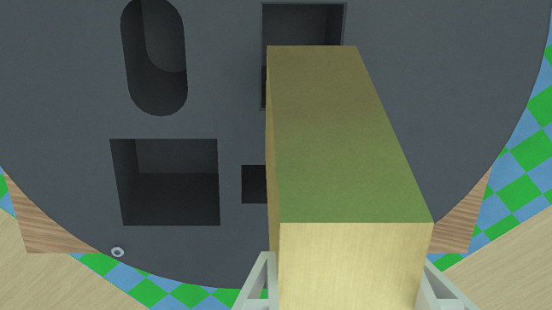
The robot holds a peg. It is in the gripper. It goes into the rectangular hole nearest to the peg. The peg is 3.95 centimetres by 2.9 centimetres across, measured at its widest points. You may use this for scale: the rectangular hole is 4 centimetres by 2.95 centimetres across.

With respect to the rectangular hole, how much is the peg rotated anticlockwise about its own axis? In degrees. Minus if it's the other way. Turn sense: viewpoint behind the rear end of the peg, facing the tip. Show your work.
Across its tip, its midline runs from [266, 102] to [349, 102]
Matched to the rectangular hole, that would run from [266, 102] to [349, 102]
So it's rolled about 0°
Answer: 0

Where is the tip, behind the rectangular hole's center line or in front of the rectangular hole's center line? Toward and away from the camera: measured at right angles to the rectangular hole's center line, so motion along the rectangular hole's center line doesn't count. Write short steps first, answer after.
Tip at [307, 102], rectangular hole at [300, 59]
Gap along the axis ≈ 27.7 mm
Pushed straight in, it lands at [302, 72]
Its miss has a component of 12.6 px away from the viewer
Scale that way ≈ 2.52 px/mm
Offset = 12.6 / 2.52 = 5.0 mm
Answer: behind

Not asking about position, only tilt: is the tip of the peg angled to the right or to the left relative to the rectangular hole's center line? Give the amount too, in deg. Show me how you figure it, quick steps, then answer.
Tip at [307, 102]
50 mm back along its center line: [322, 177]
If it were straight, that would be at [322, 177]
The difference has a component of 0.3 px to the right
At about 3.65 px/mm, that's 0.3 / 3.65 = 0.1 mm
Its rear end leans asin(0.1 / 50) = 0° that way
Answer: 0°
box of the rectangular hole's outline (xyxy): [261, 5, 344, 108]
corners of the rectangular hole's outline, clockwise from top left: [262, 5], [344, 5], [334, 108], [261, 108]
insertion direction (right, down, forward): [0.00, -0.60, 0.80]
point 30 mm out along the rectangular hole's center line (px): [306, 91]
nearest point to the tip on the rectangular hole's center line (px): [306, 88]
